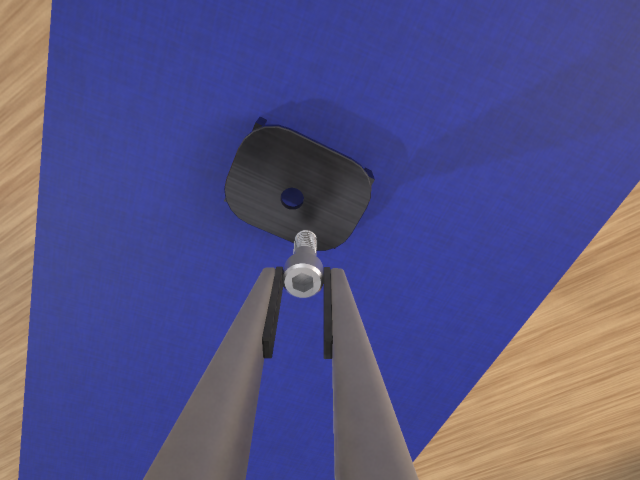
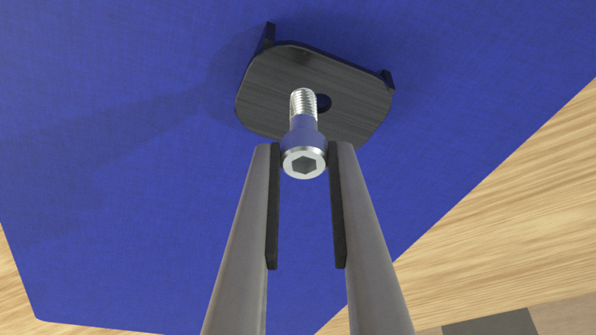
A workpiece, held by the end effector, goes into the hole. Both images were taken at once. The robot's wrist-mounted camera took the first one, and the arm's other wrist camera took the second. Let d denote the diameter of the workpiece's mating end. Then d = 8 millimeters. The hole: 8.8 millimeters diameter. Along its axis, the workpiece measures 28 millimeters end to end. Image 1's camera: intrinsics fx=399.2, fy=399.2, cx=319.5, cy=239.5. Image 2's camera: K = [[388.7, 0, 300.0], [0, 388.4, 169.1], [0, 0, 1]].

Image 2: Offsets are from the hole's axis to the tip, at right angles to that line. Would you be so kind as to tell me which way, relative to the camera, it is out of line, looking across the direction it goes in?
Toward the camera
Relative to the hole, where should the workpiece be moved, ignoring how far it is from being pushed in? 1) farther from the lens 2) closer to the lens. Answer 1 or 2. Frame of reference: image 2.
1
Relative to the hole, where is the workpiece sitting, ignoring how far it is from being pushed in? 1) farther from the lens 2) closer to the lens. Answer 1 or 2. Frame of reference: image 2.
2
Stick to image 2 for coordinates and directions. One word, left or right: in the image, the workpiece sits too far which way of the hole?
left
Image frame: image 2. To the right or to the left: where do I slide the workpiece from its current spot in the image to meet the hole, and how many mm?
To the right, 5 mm
